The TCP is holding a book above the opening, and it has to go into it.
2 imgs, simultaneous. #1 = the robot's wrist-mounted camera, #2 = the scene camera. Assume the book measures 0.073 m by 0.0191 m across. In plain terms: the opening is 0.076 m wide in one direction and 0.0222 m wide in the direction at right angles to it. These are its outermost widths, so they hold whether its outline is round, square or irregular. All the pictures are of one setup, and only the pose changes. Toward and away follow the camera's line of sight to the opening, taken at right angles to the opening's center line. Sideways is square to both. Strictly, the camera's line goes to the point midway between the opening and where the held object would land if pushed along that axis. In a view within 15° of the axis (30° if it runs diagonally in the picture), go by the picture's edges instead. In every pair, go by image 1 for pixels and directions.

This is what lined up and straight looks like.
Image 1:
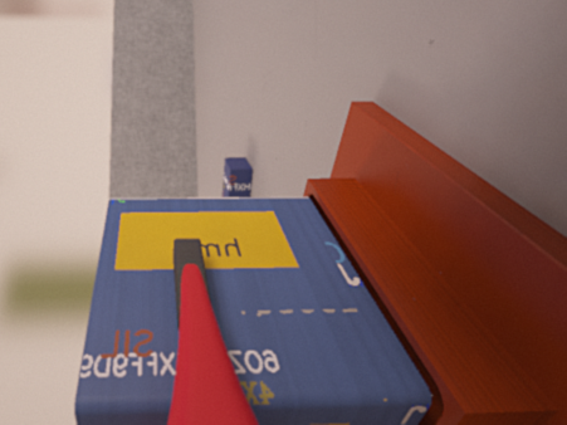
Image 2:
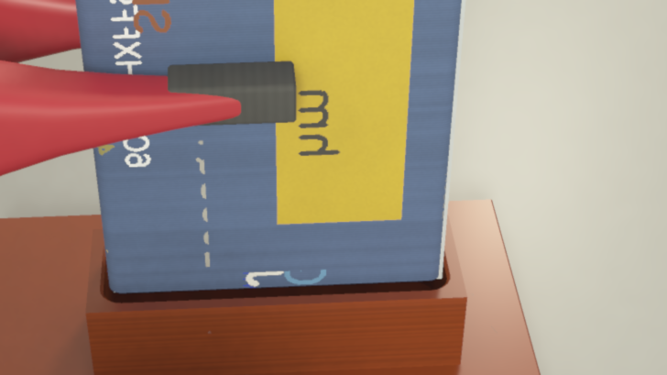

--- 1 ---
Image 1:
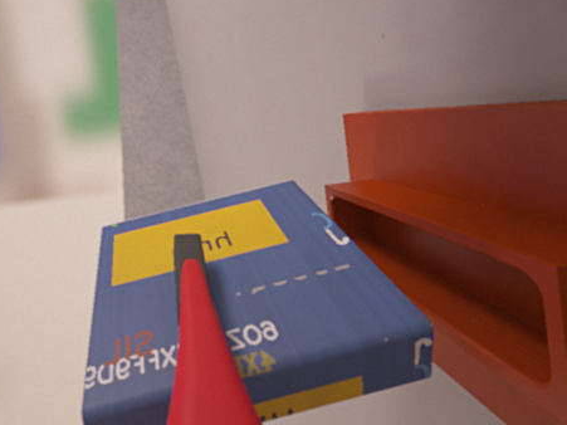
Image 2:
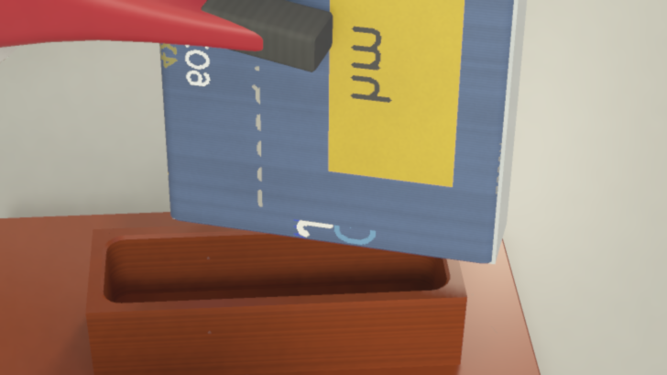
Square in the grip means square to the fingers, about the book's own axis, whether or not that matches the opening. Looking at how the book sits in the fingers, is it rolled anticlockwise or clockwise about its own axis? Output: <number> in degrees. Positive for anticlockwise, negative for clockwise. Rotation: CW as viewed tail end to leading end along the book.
+9
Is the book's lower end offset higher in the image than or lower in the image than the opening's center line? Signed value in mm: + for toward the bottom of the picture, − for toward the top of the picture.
-3.6
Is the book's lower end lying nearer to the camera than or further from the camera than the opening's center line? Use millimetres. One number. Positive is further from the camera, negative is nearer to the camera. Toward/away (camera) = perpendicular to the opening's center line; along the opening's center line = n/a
+13.8
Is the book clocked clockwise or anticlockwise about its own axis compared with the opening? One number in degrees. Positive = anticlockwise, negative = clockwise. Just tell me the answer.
-19

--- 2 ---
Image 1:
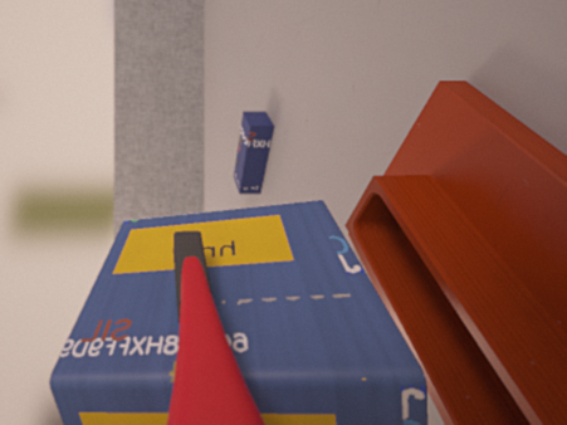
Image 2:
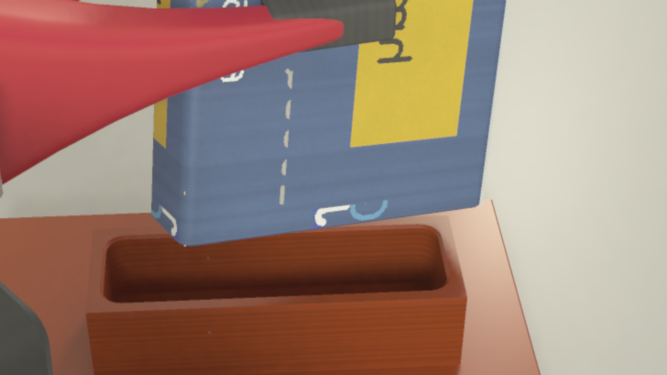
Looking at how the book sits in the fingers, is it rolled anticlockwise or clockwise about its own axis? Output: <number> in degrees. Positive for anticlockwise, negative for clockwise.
+11
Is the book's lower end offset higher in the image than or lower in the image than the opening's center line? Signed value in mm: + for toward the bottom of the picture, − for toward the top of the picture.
-9.6
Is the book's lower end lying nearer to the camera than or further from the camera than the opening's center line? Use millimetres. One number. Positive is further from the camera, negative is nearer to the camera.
+3.4
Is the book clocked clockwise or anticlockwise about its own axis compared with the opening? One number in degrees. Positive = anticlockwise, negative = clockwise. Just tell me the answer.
+23

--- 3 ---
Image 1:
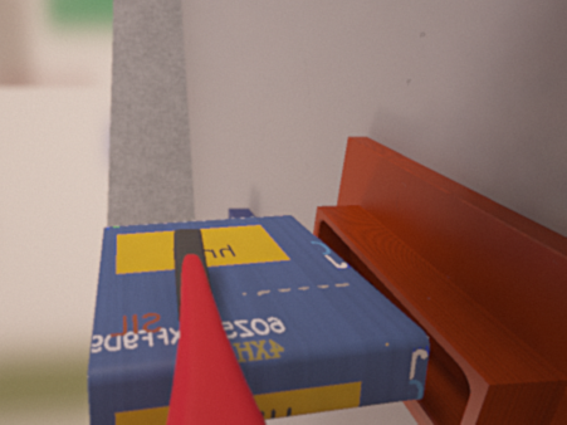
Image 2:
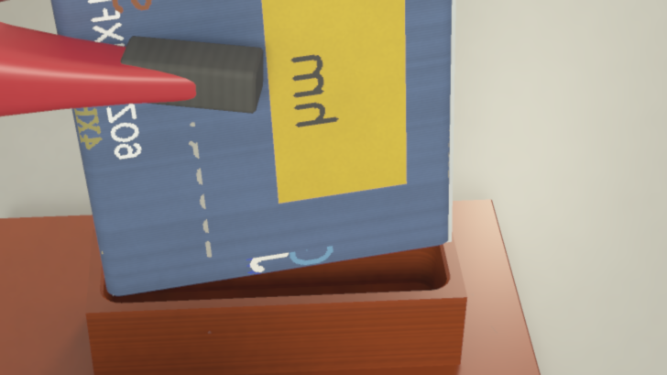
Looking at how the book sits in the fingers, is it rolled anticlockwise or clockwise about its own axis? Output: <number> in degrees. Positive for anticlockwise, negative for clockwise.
+17
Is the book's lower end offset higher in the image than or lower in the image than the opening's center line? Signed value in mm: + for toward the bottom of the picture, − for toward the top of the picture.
-6.2
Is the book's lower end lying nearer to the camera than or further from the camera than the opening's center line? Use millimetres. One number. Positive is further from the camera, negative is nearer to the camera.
-5.9
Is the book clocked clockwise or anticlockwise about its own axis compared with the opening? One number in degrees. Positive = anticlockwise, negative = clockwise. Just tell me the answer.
+7

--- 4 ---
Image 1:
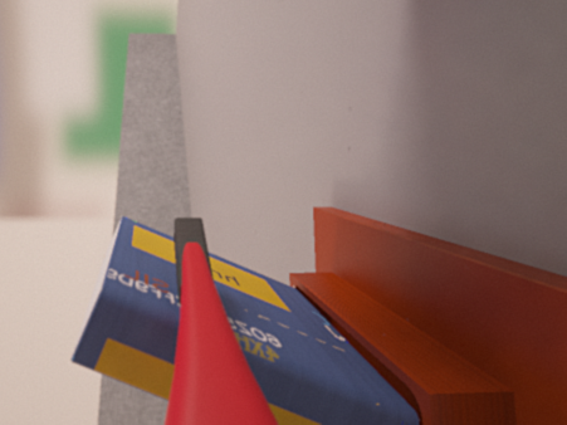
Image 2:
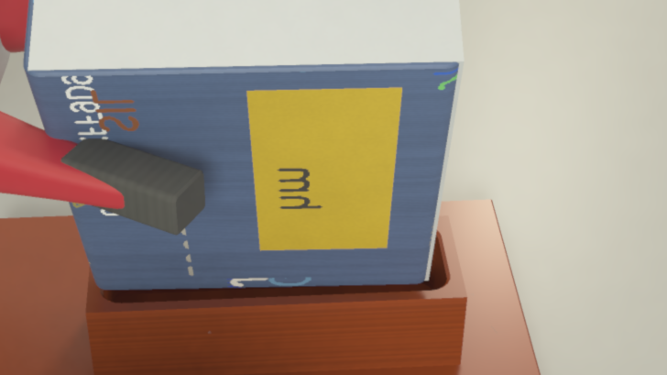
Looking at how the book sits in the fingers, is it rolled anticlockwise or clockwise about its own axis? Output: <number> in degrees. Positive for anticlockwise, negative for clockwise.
+31
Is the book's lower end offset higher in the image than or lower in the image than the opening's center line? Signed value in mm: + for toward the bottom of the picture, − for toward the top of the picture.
+0.6
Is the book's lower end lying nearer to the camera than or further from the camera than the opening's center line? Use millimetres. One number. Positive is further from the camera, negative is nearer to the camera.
-3.0
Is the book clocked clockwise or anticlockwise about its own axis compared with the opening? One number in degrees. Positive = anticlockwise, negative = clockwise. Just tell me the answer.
-3

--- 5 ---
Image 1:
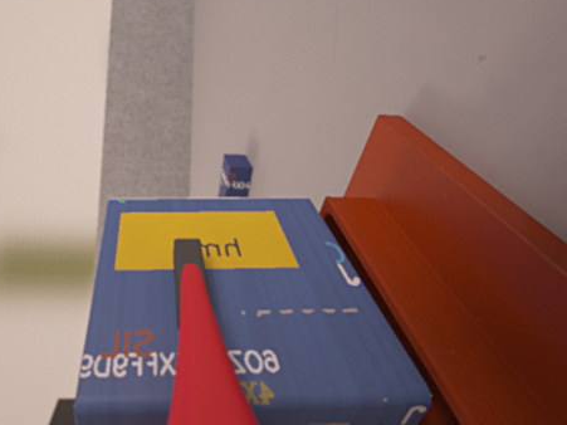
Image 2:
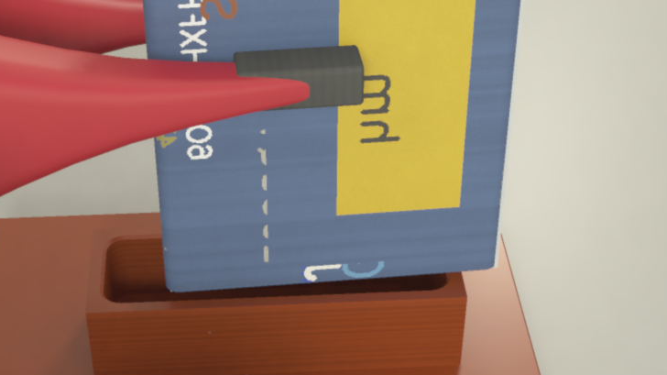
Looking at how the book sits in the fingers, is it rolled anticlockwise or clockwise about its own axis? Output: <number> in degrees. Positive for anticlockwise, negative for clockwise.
0
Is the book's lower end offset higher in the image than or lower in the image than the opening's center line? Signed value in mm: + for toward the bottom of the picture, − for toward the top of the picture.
-10.4
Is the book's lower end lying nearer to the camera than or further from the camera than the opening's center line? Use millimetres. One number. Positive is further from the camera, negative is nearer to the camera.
+6.1
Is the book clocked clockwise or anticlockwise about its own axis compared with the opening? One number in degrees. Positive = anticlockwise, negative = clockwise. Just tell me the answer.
+3
